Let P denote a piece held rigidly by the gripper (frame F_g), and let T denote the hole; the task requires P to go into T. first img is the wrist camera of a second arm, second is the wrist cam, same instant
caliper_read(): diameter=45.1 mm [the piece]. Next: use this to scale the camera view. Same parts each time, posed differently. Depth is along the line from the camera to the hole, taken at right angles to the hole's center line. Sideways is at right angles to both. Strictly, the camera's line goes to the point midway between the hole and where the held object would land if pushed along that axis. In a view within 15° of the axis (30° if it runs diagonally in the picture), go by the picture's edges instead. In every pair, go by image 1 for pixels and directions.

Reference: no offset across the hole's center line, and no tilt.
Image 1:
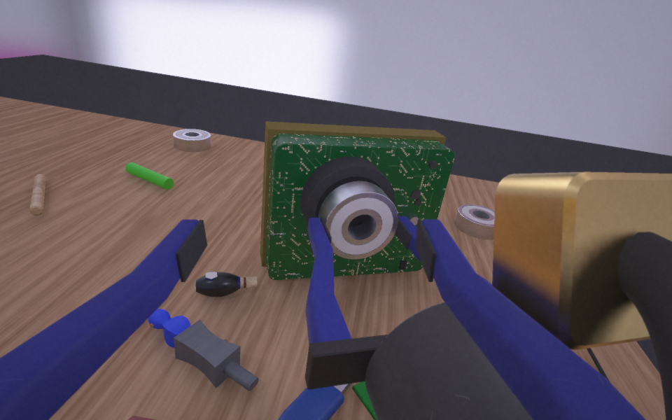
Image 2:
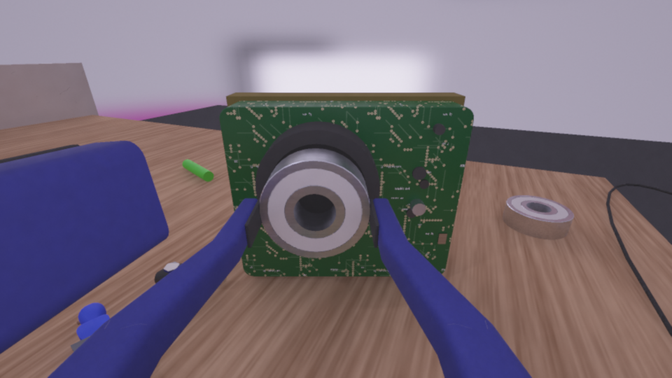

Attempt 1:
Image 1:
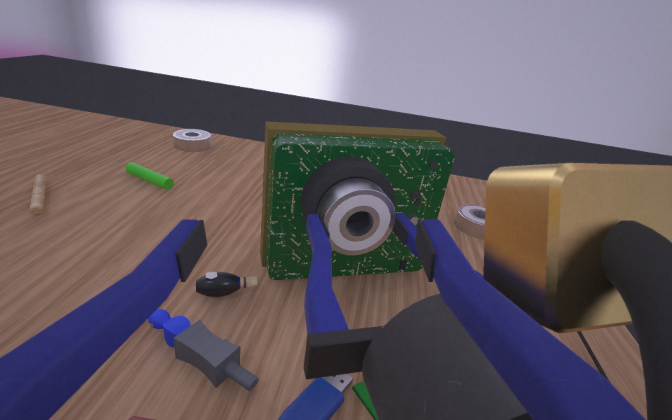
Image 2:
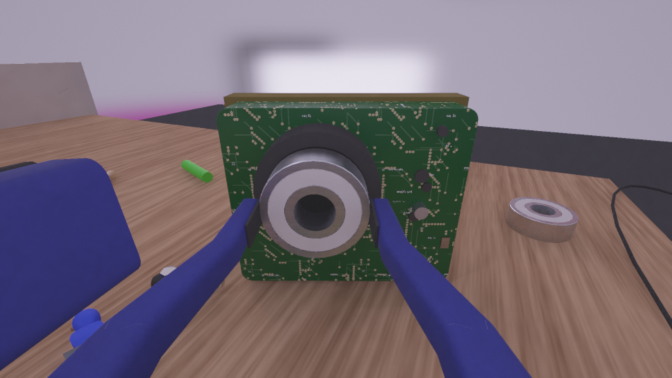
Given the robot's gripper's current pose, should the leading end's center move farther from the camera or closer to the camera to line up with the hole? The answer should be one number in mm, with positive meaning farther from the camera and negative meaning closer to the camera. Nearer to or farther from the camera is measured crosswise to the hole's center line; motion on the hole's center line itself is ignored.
0
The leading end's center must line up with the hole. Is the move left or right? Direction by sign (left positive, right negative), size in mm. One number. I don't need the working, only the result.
0
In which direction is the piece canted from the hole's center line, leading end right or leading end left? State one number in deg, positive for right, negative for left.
0
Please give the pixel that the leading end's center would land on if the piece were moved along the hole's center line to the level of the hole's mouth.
(351, 210)
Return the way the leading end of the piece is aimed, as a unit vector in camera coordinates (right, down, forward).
[-0.25, -0.47, 0.84]

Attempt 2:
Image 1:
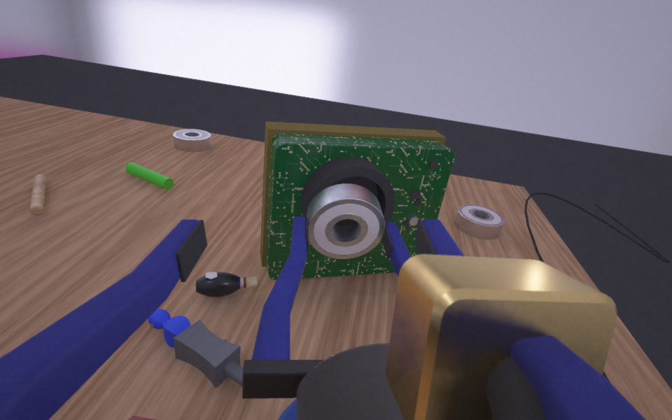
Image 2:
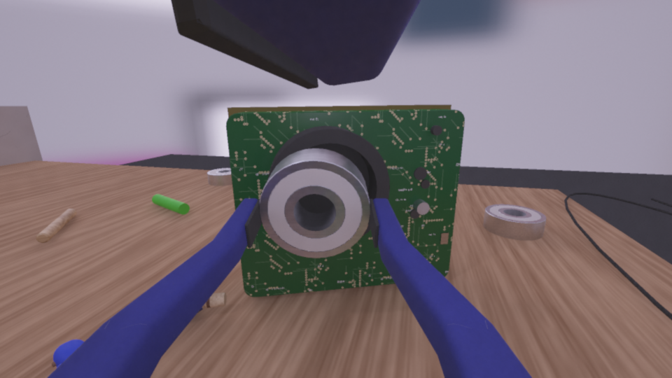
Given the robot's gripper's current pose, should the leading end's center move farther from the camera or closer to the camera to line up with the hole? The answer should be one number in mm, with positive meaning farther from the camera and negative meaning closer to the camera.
+3
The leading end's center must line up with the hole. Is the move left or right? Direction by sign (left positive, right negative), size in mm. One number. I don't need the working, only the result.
-6
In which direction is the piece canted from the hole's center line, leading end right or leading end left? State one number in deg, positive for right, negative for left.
+12
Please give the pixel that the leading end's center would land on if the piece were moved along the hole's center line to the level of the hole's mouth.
(341, 210)
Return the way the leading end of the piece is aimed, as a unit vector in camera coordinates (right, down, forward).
[-0.09, -0.59, 0.80]

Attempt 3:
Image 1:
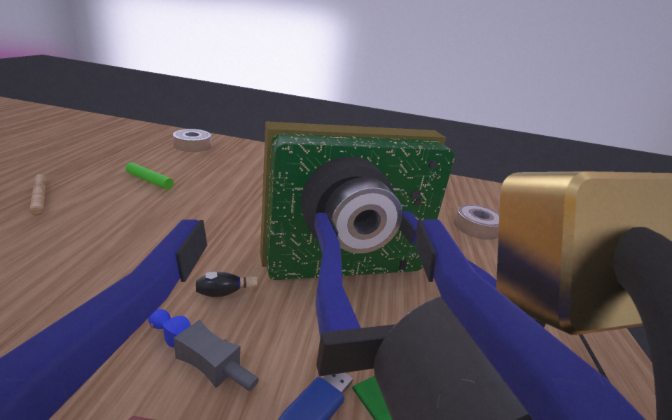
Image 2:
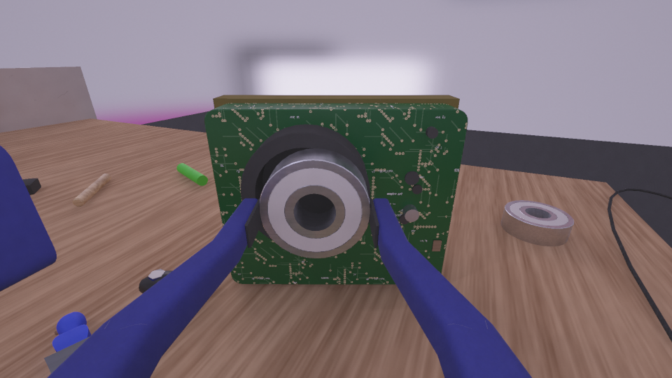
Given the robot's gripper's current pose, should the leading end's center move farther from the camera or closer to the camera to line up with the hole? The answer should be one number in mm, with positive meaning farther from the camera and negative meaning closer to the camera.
-3
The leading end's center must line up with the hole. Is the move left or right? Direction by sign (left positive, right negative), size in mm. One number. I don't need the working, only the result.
+4
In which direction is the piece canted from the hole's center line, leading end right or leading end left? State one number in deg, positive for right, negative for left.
0
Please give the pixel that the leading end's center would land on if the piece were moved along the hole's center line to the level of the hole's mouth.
(359, 210)
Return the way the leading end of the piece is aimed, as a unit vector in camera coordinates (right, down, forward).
[-0.26, -0.47, 0.84]
